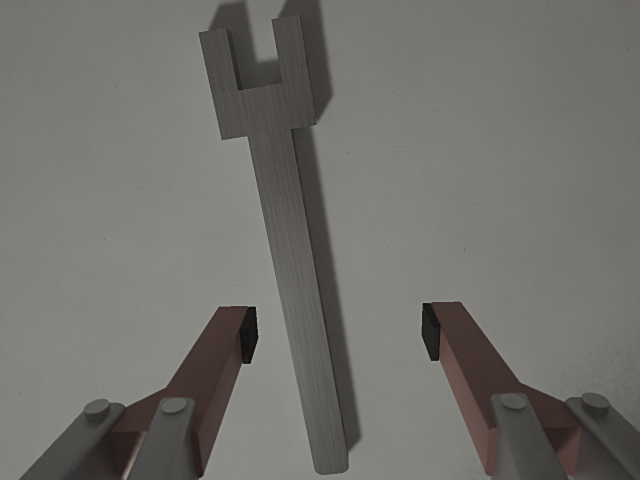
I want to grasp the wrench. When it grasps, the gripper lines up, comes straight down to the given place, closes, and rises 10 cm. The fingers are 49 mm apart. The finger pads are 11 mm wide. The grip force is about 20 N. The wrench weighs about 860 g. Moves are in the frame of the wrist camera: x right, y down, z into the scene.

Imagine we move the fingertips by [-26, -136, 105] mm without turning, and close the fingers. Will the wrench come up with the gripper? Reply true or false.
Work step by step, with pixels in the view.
Open fingertips: [234, 28] and [327, 24]
Their height above the table: 6 mm
Way in: a finger hits the wrench at [225, 27].
Answer: false

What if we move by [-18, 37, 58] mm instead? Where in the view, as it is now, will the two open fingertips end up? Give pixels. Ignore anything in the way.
[232, 383] and [347, 382]

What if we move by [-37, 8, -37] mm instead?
[69, 386] and [290, 383]

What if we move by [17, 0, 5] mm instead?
[314, 319] and [473, 316]

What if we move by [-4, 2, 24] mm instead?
[256, 314] and [395, 311]

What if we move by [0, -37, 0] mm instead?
[257, 199] and [421, 194]

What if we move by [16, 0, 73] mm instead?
[314, 293] and [421, 291]

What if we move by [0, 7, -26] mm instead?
[243, 368] and [445, 365]

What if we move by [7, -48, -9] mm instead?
[278, 158] and [454, 152]
